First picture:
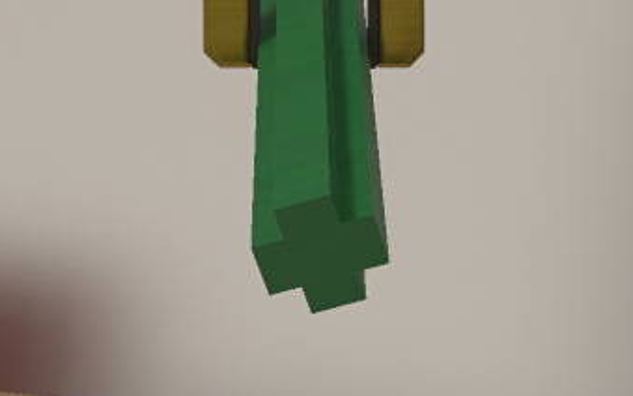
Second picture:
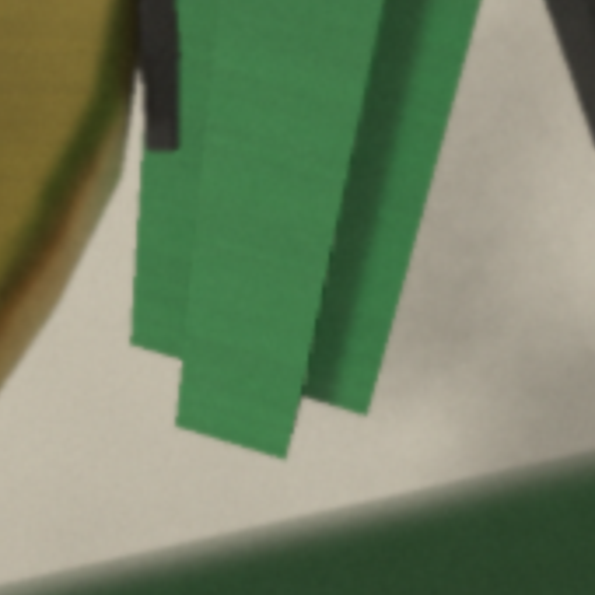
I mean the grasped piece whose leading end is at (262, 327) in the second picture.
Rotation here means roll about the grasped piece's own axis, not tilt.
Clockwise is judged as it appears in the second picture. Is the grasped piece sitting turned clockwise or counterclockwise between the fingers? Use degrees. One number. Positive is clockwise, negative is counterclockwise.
+17.2
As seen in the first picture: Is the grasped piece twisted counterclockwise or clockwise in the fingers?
counterclockwise
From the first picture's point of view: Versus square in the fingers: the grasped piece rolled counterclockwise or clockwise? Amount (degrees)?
counterclockwise, 17.2 degrees
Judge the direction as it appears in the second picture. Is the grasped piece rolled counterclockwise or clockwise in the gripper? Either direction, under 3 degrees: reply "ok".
clockwise
